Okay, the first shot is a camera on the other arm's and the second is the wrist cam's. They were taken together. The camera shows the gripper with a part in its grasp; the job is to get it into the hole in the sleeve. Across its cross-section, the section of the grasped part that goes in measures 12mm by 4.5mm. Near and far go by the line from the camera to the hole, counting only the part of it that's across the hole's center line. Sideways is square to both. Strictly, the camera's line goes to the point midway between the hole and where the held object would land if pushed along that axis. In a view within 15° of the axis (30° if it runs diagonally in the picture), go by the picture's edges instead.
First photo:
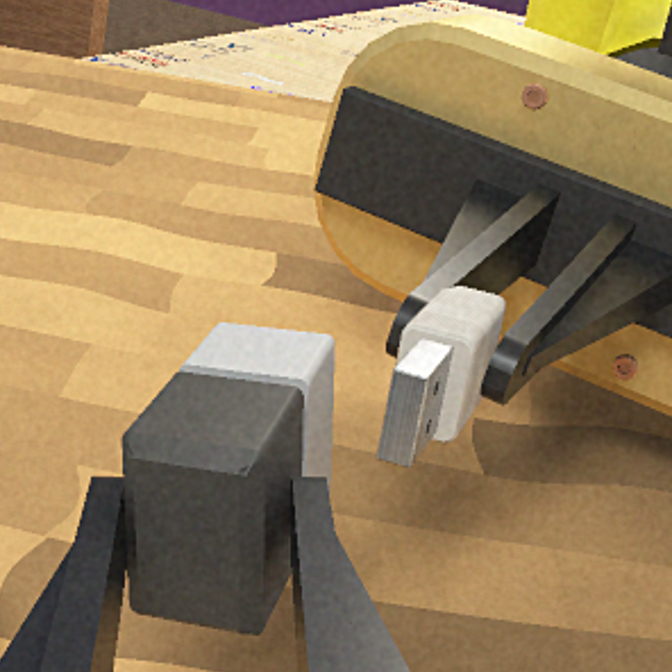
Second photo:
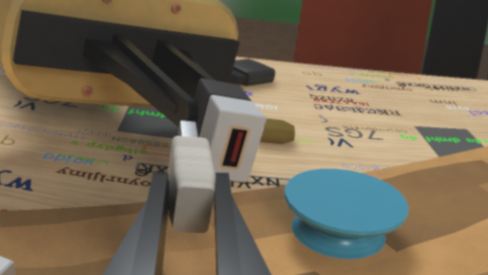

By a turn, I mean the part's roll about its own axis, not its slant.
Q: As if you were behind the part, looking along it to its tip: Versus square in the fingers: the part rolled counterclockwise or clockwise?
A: clockwise

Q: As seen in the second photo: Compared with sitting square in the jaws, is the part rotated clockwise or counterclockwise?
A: clockwise

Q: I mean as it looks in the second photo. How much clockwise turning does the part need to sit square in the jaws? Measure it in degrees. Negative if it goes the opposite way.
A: -8

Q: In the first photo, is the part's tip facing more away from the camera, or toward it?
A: toward

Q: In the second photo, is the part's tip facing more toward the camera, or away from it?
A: away
